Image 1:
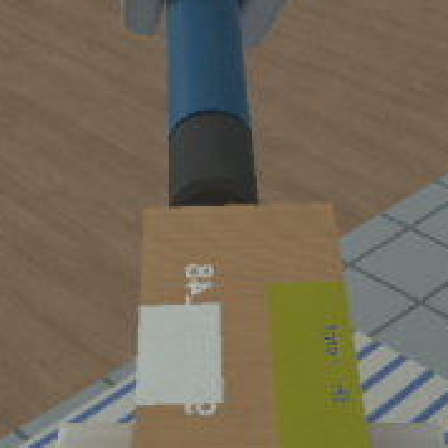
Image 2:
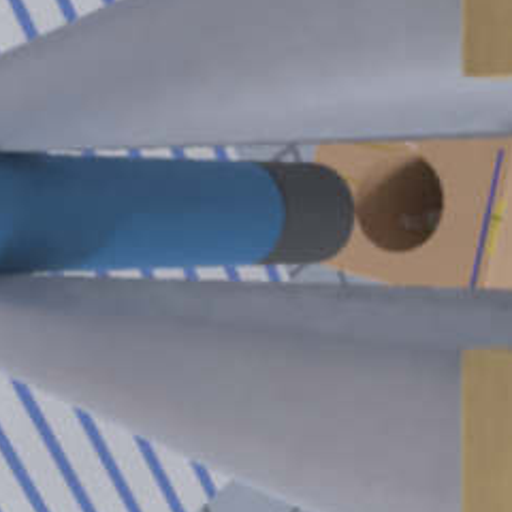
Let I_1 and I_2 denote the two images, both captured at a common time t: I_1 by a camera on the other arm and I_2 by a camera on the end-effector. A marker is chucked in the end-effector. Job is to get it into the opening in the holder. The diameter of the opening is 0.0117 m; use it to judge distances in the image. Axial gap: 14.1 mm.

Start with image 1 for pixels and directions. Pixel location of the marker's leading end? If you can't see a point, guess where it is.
(214, 218)

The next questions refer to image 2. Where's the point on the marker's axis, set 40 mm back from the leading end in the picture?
(72, 213)

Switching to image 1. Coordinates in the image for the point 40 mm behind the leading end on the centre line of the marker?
(203, 30)

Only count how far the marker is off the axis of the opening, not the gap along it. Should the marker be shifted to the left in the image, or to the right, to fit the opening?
It should be shifted to the right.

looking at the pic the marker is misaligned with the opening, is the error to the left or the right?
to the left

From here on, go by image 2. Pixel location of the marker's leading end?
(316, 213)

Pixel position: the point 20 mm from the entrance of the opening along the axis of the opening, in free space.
(291, 195)

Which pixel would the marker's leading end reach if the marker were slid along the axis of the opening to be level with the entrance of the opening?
(390, 216)

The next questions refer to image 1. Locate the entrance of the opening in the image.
(233, 296)

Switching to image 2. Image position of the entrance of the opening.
(398, 202)

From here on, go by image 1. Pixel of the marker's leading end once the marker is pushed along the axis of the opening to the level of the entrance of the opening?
(217, 301)

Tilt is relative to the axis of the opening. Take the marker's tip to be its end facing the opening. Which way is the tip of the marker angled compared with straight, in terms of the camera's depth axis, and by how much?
Away from the camera, 3°

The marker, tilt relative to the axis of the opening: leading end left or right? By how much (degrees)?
Right, 1°

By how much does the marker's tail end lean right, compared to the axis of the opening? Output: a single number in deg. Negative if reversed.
-1

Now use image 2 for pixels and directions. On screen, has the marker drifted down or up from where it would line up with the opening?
Down

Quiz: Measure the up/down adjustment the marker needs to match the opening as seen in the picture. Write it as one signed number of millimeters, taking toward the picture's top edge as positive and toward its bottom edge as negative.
+2 mm

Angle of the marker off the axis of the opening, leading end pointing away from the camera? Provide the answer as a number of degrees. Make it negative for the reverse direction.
+2
